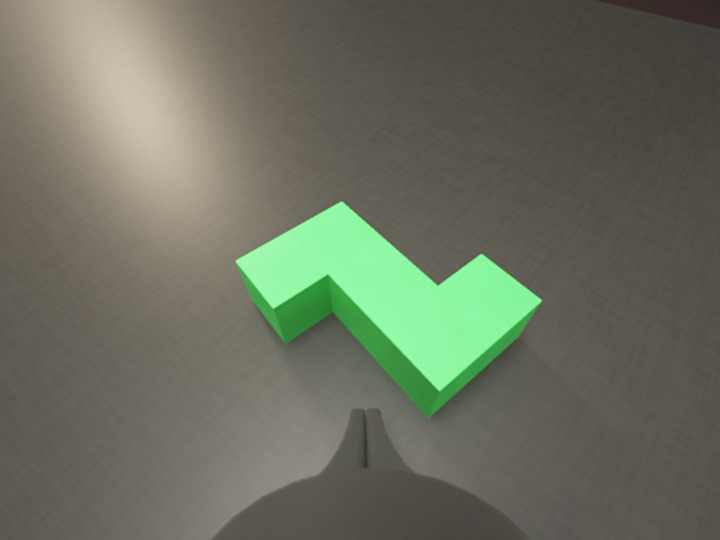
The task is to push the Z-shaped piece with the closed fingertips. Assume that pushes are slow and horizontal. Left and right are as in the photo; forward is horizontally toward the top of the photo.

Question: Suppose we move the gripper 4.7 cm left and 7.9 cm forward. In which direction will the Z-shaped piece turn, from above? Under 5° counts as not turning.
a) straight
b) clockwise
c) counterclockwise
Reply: b

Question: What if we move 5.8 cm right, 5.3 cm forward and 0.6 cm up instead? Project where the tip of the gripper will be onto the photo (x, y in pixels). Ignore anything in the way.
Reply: (505, 292)

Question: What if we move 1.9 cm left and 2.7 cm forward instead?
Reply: (316, 358)

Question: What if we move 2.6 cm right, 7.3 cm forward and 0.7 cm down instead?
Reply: (419, 273)
